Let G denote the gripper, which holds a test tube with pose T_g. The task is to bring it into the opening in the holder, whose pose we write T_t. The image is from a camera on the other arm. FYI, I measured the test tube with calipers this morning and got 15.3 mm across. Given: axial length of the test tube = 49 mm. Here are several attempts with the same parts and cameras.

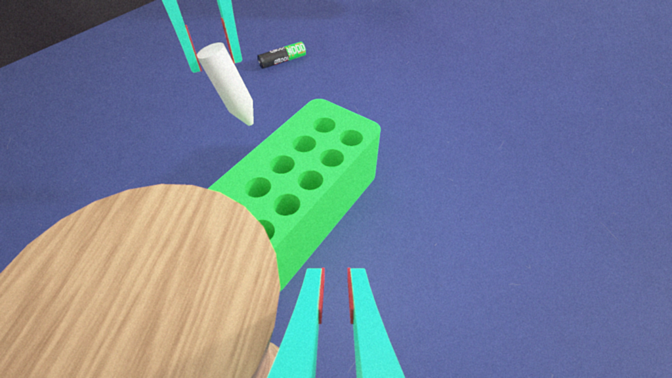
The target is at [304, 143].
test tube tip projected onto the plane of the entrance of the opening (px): [256, 146]

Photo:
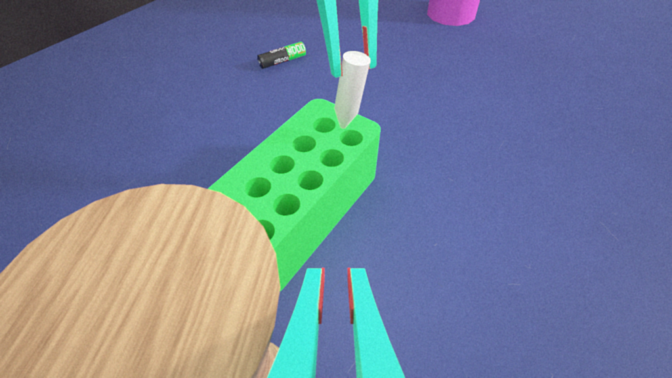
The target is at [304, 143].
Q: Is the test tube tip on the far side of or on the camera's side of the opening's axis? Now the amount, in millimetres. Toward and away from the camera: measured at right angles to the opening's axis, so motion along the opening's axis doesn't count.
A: far side, 6 mm
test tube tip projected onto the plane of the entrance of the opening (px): [342, 136]

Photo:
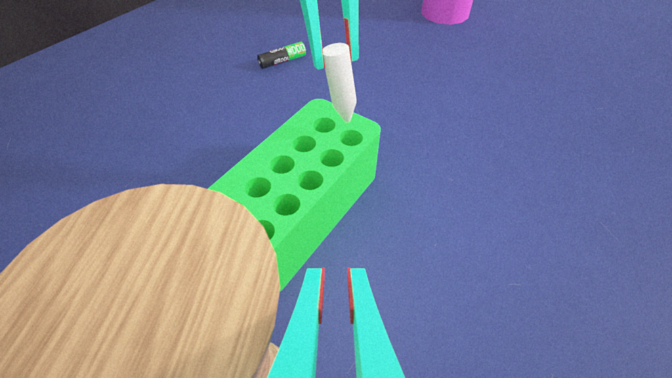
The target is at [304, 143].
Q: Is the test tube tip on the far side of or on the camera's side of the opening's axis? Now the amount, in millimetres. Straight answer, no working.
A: far side, 9 mm
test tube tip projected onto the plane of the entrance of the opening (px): [347, 133]

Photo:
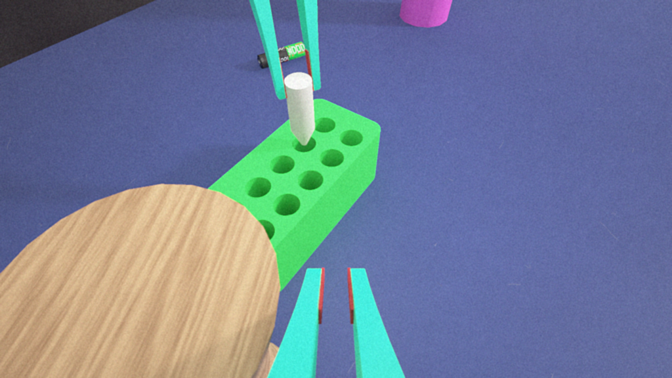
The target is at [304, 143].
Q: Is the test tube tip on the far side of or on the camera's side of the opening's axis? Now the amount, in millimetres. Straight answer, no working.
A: 0 mm
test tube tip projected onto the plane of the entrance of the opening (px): [304, 143]

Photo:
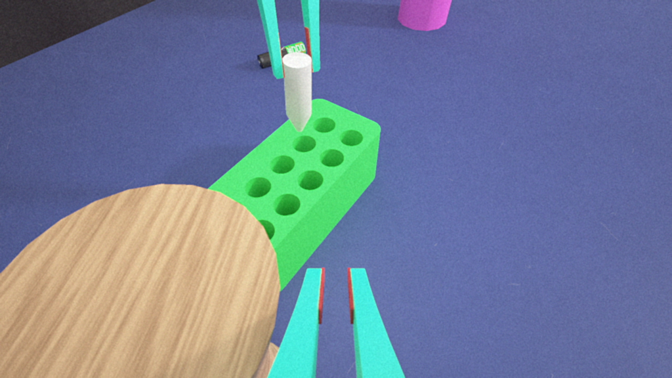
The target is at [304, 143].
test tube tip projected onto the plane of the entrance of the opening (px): [301, 143]

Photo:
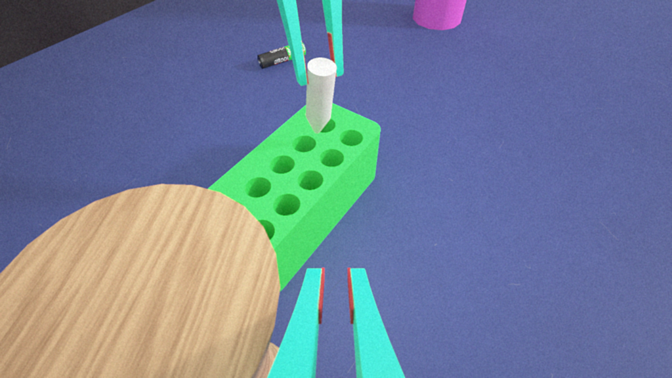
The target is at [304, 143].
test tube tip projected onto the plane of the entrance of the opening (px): [317, 142]

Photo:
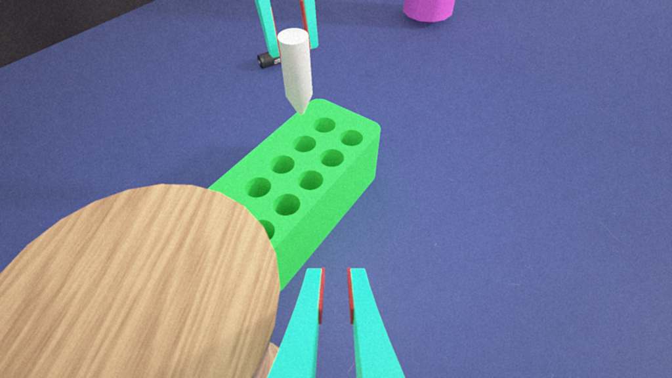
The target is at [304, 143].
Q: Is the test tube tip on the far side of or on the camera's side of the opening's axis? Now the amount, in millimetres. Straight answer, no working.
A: 0 mm
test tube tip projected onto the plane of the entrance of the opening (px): [304, 143]

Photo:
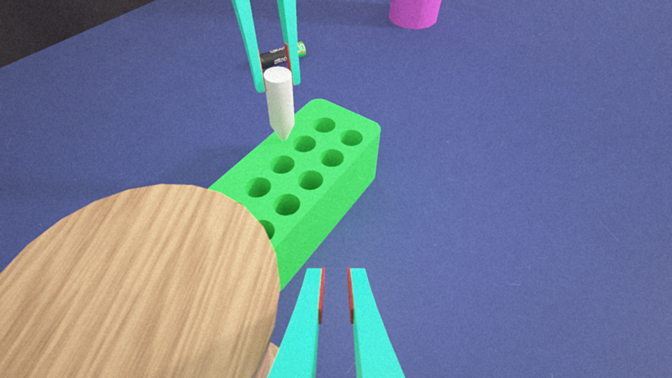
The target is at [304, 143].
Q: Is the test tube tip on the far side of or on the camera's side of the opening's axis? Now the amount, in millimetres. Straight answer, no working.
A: far side, 5 mm
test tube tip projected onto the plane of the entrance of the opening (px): [284, 141]
